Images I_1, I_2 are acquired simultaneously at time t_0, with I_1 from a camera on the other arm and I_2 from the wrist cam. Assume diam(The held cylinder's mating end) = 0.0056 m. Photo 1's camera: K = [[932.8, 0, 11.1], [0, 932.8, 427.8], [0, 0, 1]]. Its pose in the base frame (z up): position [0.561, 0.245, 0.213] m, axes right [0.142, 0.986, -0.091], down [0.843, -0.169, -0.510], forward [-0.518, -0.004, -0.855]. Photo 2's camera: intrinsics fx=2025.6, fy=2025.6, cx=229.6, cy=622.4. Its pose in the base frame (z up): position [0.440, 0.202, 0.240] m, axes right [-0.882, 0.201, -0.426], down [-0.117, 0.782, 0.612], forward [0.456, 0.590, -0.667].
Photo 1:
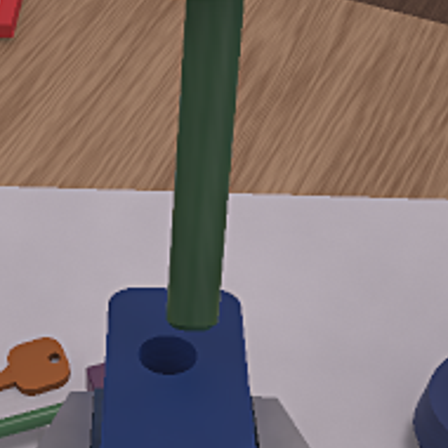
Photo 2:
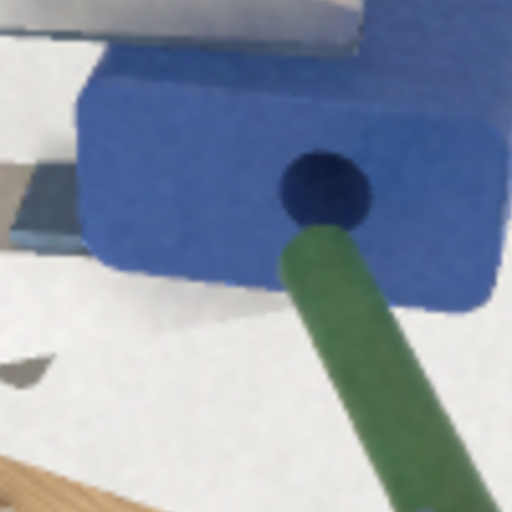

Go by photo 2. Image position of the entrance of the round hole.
(325, 194)

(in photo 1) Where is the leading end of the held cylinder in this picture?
(191, 326)

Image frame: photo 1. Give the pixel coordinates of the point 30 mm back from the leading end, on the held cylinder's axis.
(212, 29)

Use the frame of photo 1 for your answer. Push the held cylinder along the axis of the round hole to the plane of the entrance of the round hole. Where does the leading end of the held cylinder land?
(188, 354)

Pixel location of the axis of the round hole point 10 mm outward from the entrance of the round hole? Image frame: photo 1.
(173, 284)

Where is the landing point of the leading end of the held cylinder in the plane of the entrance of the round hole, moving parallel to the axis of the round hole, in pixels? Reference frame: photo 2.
(325, 223)

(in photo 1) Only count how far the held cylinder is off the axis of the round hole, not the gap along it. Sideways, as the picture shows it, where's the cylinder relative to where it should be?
Too far right

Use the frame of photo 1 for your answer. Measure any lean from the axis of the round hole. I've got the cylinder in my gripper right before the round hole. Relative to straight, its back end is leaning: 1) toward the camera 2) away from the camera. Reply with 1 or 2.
2

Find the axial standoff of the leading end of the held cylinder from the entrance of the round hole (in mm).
4.1 mm

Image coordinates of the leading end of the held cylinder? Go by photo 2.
(314, 254)

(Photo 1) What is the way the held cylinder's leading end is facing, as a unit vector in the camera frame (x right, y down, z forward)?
[-0.01, 0.94, 0.34]

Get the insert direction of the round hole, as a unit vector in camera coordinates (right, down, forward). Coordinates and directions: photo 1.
[0.06, 0.69, 0.72]

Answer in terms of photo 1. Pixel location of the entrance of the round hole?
(167, 354)

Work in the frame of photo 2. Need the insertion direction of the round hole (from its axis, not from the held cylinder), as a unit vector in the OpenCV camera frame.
[0.22, -0.67, 0.71]

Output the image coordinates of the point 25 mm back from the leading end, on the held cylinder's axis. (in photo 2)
(431, 482)
